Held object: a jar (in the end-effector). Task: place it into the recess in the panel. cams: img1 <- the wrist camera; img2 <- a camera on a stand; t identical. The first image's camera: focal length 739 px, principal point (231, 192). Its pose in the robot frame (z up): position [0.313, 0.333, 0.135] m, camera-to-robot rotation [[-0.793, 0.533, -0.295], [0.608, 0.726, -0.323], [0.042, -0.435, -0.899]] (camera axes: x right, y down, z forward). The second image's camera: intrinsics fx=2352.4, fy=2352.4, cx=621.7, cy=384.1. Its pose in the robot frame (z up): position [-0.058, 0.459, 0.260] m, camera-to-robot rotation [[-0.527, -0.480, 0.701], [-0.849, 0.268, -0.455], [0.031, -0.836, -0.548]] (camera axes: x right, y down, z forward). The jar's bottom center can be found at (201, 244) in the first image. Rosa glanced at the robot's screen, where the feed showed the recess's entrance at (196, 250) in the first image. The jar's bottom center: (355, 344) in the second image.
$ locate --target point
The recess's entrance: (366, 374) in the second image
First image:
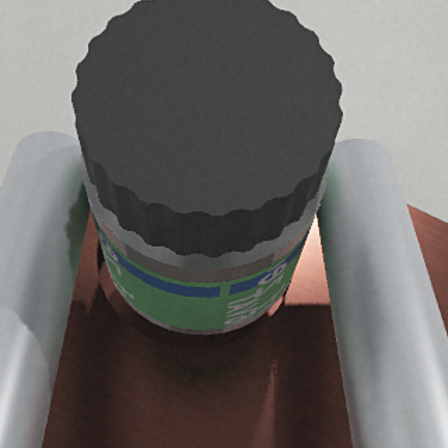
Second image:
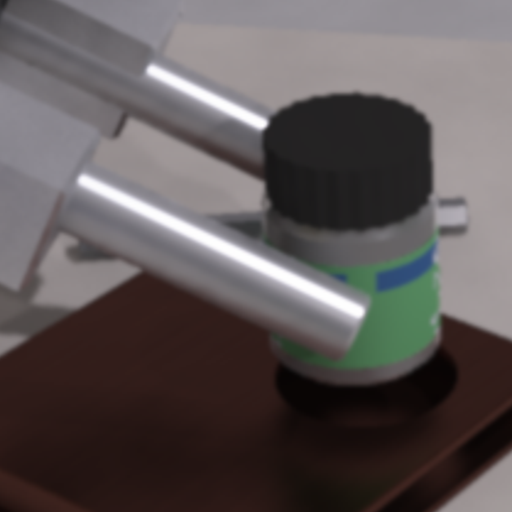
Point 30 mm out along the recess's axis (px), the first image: (196, 172)
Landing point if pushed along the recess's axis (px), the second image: (356, 376)
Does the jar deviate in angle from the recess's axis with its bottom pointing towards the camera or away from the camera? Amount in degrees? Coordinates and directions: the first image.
Towards, 0.2 degrees
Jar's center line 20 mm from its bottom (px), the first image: (204, 191)
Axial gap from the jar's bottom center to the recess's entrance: 7.4 mm
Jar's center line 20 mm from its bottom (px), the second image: (351, 253)
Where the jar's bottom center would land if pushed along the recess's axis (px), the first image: (201, 259)
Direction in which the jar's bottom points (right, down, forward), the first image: [-0.05, 0.44, 0.90]
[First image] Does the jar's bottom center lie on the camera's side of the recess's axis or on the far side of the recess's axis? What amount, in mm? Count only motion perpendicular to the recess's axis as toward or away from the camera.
Camera's side, 1.8 mm
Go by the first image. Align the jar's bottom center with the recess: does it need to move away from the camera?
Yes
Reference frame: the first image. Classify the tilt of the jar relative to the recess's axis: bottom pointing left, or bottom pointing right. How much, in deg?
Left, 0.6 degrees
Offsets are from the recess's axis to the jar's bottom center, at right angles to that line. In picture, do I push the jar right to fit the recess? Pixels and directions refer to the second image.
Yes
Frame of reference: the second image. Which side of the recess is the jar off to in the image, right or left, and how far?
Left, 1.9 mm
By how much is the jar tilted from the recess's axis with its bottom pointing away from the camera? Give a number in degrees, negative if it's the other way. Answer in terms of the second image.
+0.6
